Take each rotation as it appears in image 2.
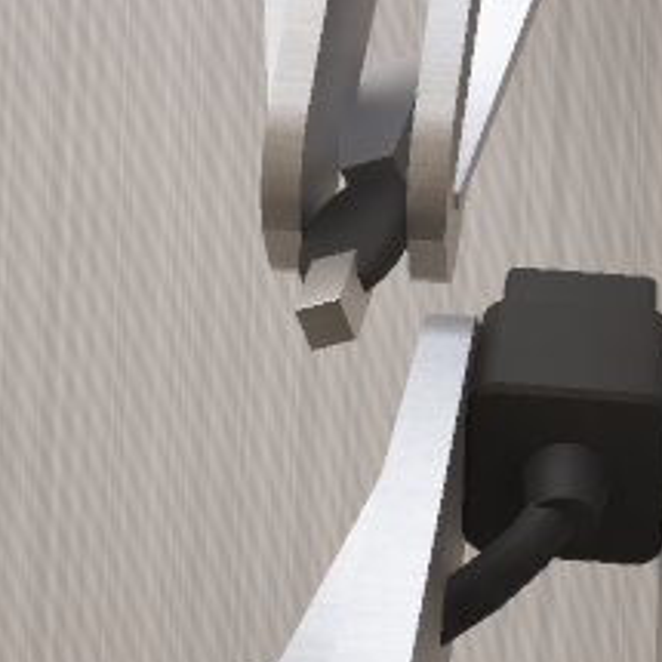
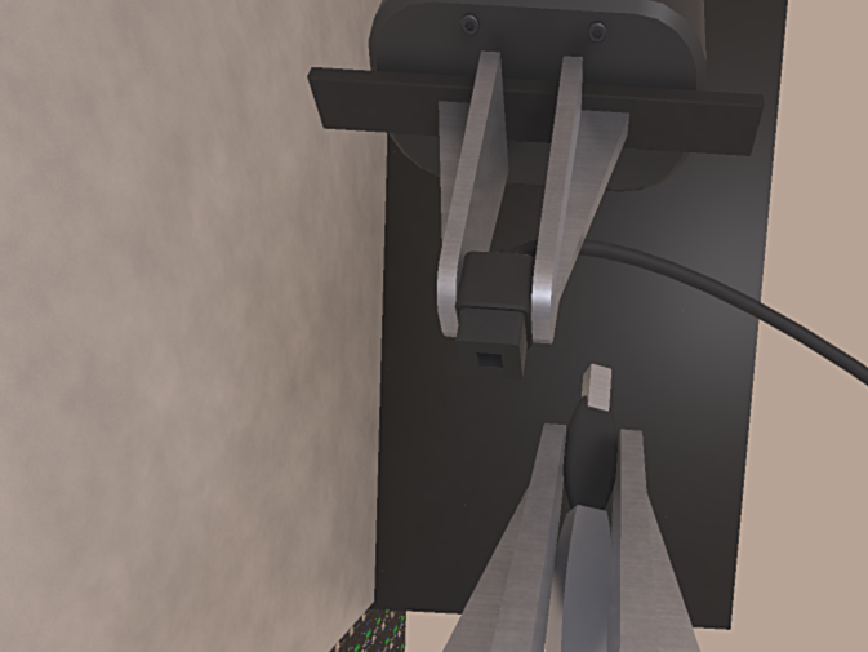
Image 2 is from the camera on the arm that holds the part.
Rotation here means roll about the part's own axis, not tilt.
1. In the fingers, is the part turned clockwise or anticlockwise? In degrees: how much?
20° clockwise

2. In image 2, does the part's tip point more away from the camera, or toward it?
Away

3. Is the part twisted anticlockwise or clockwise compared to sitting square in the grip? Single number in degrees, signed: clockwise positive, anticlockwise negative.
20
